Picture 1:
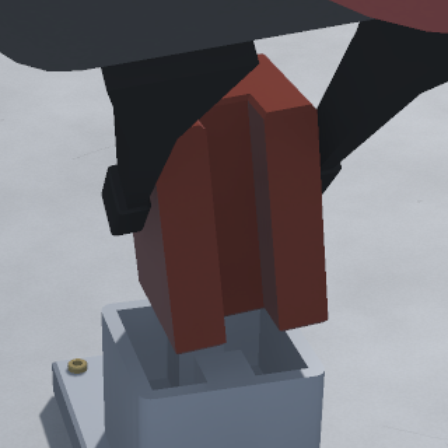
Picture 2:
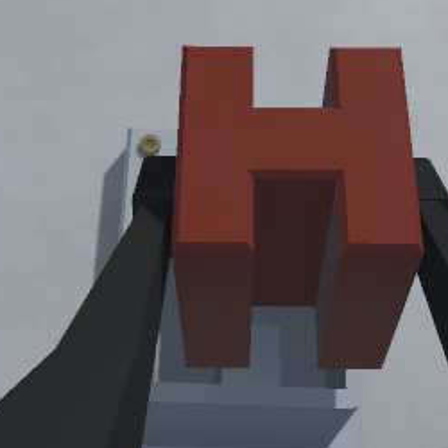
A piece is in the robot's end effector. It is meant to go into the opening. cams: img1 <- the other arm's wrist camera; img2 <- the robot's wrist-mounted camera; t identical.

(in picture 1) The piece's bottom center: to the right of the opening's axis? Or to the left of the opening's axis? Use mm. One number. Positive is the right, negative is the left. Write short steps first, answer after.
Bottom at (230, 303), opening at (209, 338)
Gap along the axis ≈ 7.9 mm
Pushed straight in, it lands at (230, 336)
Its miss has a component of 20.4 px to the right
Scale that way ≈ 4.68 px/mm
Offset = 20.4 / 4.68 = 4.4 mm
Answer: 4.4
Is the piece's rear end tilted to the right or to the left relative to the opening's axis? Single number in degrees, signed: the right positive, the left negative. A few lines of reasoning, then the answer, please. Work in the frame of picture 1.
Bottom at (230, 303)
30 mm back along its center line: (219, 174)
If it were straight, that would be at (234, 173)
The difference has a component of 15.0 px to the left
At about 4.98 px/mm, that's 15.0 / 4.98 = 3.0 mm
Its rear end leans asin(3.0 / 30) = 6° that way, so its bottom points to the right
Answer: -6
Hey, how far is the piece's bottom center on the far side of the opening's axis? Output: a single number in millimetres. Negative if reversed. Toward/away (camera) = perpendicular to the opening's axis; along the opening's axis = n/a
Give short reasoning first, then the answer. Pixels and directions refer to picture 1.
Picture 1: bottom at (230, 303), opening at (209, 338)
Picture 2: bottom at (281, 277), opening at (251, 291)
Let g be the gap along the axis, d the offset away from picture 1's camera, and s the offset to the right in picture 1
s ≈ 4.4 mm
In picture 1 it looks 7.4 mm out along the axis: 0.86 g + 0.52 d = 7.4
In picture 2 it looks 3.9 mm out along the axis: 0.36 g + 0.93 d - 0.01 s = 3.9
Solving: g = 7.9 mm, d = 1.2 mm
Answer: 1.2
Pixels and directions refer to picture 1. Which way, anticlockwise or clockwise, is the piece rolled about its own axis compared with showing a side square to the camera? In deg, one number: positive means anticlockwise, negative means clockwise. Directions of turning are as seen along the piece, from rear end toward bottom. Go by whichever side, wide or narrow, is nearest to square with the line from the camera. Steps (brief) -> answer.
Across its bottom, its midline runs from (161, 318) to (299, 289)
Square to the camera, that would run from (159, 310) to (302, 297)
So it's rolled about 14° anticlockwise
Answer: 14
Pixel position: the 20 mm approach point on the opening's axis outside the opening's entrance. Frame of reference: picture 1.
(211, 255)
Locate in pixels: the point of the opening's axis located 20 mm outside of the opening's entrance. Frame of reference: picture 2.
(264, 248)
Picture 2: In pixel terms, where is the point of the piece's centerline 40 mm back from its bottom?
(292, 166)
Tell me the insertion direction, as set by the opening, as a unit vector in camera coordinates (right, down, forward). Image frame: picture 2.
[-0.10, 0.58, 0.81]
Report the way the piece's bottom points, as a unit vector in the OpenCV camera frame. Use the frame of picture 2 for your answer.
[0.00, 0.60, 0.80]
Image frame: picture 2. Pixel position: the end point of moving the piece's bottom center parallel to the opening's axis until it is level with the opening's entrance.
(275, 293)
